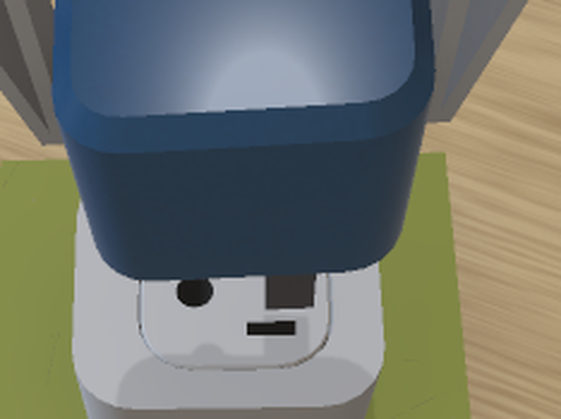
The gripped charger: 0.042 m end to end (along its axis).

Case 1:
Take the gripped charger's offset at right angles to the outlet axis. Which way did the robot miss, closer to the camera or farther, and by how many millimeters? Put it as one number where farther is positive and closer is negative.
-4 mm

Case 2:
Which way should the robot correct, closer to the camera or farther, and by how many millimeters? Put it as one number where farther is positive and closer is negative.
+4 mm

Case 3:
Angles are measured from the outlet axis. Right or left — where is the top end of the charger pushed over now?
It is pushed over to the left.

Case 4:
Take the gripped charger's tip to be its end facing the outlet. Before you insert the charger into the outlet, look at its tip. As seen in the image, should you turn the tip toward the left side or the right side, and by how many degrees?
The left side, 3 degrees
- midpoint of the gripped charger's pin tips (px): (248, 263)
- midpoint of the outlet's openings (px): (235, 290)
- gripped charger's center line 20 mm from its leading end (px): (245, 167)
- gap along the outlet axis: 12 mm
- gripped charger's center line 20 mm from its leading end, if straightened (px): (254, 158)
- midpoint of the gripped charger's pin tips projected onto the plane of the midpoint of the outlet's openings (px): (246, 311)
